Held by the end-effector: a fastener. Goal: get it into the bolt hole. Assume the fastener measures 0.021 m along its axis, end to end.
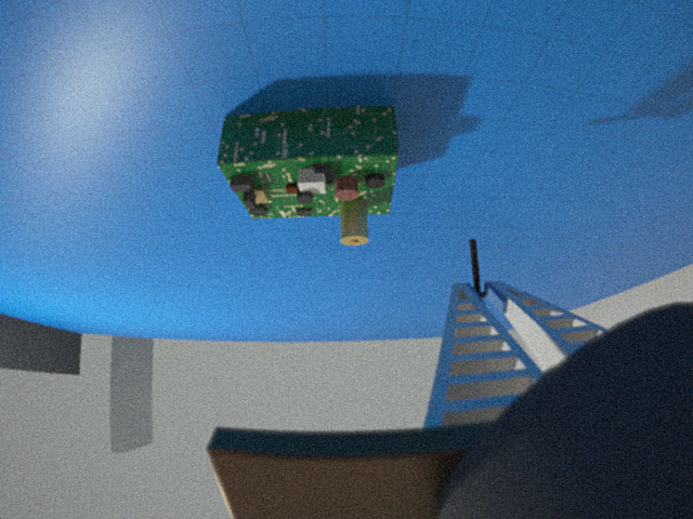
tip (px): (472, 239)
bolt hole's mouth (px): (354, 241)
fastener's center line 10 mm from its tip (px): (475, 267)
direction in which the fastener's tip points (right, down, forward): [-0.03, -0.98, 0.20]
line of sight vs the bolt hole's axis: 70.1 degrees
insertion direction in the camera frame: [-0.02, -0.96, 0.29]
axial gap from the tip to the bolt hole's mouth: 2.3 mm
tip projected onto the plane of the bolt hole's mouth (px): (471, 233)
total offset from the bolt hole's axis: 42.8 mm
